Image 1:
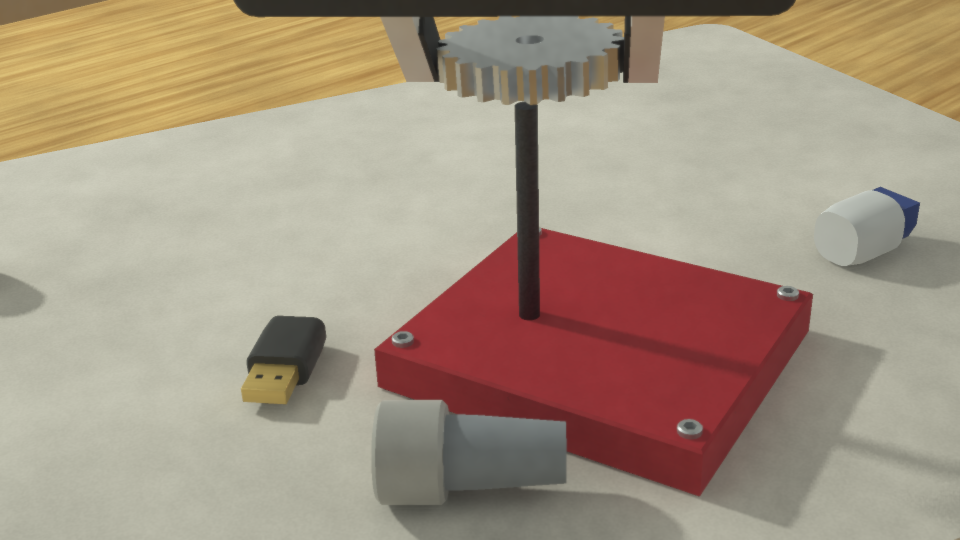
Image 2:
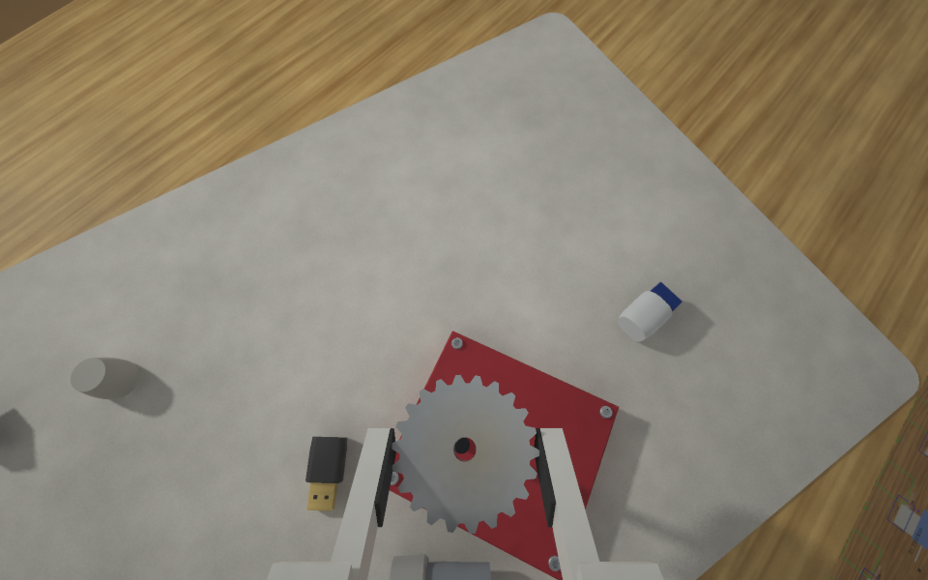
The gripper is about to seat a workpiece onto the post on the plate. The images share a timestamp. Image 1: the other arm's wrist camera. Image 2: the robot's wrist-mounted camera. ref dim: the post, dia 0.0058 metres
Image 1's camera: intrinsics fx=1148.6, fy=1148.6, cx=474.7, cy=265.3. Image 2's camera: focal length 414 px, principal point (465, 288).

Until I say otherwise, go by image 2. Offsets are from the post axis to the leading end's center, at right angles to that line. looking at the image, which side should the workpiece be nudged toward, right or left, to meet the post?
left
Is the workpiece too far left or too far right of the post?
right
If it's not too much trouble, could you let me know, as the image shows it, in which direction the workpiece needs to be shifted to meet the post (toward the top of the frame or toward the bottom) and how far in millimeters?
Toward the top of the frame, 1.1 mm
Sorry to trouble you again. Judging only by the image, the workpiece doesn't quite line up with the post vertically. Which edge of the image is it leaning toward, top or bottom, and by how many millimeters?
Bottom, 1.1 mm
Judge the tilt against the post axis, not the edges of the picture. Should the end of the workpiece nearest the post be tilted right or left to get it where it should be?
left
